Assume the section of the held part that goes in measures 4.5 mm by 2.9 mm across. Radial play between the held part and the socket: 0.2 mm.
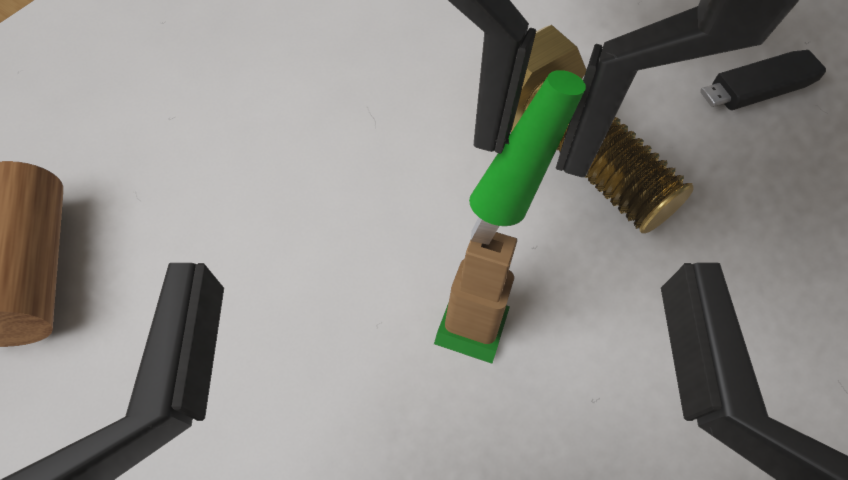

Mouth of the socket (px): (492, 244)
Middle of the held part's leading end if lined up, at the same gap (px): (493, 241)
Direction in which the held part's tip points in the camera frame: [-0.18, 0.46, 0.87]
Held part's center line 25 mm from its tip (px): (511, 180)
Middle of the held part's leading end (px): (479, 237)
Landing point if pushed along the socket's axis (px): (479, 241)
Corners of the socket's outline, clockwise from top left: (484, 236), (503, 242), (500, 253), (480, 246)
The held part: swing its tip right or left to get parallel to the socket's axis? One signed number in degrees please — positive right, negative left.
9
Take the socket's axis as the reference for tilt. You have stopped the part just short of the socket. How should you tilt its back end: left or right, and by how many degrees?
Left, 9°
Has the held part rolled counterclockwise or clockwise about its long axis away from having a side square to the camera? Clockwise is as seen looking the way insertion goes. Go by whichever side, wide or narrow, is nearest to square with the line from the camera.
Counterclockwise
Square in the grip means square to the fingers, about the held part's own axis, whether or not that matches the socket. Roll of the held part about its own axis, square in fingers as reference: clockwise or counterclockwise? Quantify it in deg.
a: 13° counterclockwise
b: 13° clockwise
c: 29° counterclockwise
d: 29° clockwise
a
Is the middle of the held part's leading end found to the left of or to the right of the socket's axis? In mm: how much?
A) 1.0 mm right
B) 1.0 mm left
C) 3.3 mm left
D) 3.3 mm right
C
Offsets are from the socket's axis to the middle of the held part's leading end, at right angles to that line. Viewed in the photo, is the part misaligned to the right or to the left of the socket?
Left
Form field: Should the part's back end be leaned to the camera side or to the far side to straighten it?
The back end should be leaned 8° to the far side.
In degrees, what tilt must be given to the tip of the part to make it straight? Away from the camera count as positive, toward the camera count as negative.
-8°
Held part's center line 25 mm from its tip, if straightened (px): (496, 163)
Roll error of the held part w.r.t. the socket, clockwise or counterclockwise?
Counterclockwise
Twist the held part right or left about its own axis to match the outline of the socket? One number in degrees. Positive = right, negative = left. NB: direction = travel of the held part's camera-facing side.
-13
